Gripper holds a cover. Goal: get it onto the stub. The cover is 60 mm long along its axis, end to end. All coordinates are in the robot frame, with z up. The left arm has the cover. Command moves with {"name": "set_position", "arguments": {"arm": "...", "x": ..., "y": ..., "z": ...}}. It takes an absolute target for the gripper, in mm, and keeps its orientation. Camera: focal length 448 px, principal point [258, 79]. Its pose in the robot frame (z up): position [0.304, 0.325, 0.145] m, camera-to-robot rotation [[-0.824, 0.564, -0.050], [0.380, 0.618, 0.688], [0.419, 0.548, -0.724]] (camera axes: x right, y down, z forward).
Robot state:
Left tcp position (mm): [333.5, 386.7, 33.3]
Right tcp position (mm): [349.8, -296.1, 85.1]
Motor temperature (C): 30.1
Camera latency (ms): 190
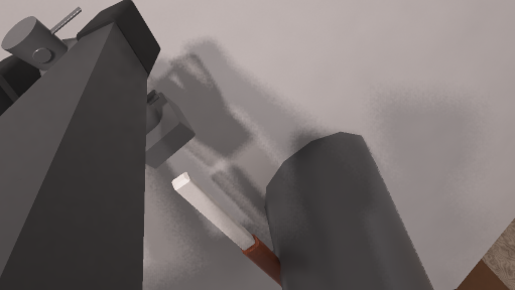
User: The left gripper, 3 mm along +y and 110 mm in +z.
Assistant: {"name": "set_position", "arguments": {"arm": "left", "x": 333.5, "y": 389.7, "z": 143.3}}

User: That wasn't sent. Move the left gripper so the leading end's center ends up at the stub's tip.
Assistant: {"name": "set_position", "arguments": {"arm": "left", "x": 341.1, "y": 407.6, "z": 33.6}}
